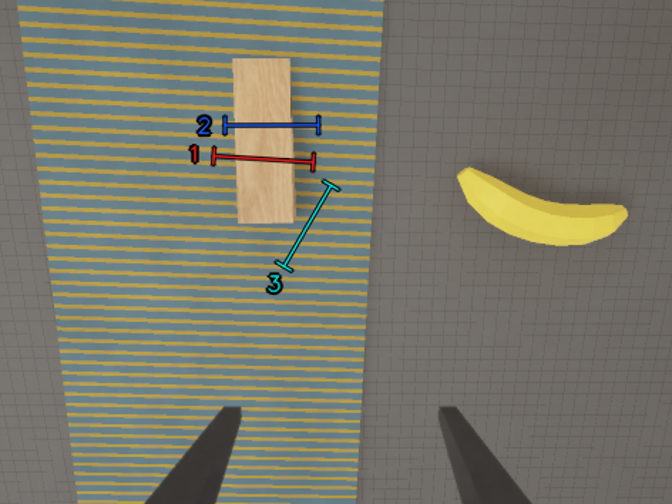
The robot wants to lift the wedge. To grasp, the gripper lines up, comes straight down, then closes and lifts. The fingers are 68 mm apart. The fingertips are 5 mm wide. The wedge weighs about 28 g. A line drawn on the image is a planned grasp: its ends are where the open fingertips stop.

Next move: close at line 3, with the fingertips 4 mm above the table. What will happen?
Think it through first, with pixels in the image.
Open fingertips: [284, 266] and [331, 185]
Way in: clear.
Between the pads: nothing. They close 7 mm to the side of it.
Answer: The fingers miss it, and close on air.
